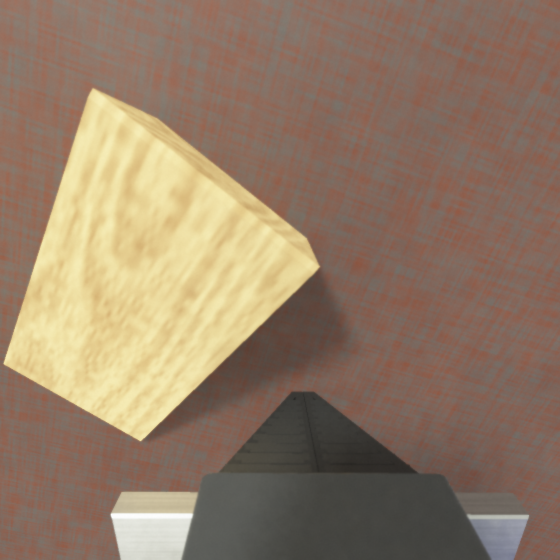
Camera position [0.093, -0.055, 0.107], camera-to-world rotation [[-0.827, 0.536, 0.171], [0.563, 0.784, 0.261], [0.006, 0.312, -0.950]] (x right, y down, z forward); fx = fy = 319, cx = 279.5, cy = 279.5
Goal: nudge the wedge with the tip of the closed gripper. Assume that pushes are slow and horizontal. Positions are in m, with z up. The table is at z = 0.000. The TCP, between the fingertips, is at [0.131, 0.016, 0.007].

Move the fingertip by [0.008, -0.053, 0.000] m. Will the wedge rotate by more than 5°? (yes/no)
no

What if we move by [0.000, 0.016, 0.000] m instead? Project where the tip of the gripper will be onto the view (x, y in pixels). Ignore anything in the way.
[324, 426]

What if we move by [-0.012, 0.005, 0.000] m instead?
[336, 391]

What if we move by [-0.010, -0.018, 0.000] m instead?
[298, 351]

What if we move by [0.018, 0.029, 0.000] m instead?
[303, 467]

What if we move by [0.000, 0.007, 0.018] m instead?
[317, 448]
